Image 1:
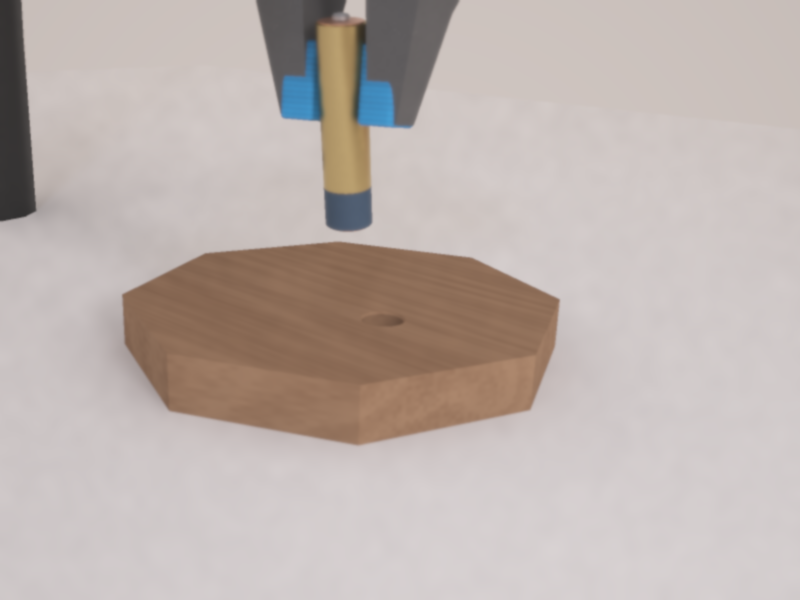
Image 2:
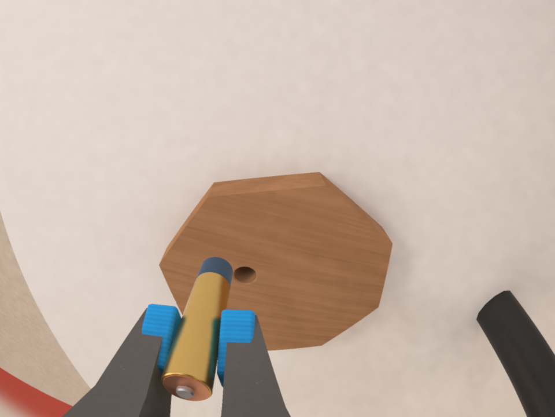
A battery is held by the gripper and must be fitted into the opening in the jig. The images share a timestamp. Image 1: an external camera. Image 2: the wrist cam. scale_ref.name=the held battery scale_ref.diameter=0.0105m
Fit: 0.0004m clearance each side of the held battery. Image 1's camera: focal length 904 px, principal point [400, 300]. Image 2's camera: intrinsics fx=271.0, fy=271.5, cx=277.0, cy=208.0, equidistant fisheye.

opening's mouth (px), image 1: [382, 318]
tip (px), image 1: [349, 223]
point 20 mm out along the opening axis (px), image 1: [385, 247]
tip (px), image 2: [216, 270]
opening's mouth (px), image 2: [245, 275]
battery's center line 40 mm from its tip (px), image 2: [189, 373]
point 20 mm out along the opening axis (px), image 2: [242, 306]
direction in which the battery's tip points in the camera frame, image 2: [-0.04, -0.34, 0.94]
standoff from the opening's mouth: 34.0 mm
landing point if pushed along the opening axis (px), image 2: [228, 215]
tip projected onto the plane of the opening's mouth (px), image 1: [345, 365]

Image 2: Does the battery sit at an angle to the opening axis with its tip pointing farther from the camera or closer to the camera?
farther

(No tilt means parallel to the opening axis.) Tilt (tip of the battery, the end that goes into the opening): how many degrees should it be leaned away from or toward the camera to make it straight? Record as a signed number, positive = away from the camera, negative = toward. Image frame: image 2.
-9°

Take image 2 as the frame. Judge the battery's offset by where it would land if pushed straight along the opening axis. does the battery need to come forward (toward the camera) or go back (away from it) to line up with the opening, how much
back, 32.9 mm

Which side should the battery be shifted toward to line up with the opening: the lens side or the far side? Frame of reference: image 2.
the far side

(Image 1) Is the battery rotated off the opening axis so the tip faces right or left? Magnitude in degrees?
right, 3°

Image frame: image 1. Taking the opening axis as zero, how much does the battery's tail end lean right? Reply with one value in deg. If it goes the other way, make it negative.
-3

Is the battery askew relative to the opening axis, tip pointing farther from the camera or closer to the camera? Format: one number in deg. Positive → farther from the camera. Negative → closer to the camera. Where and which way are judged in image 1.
8

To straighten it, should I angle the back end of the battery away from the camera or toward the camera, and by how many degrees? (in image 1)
Away from the camera, 8 degrees
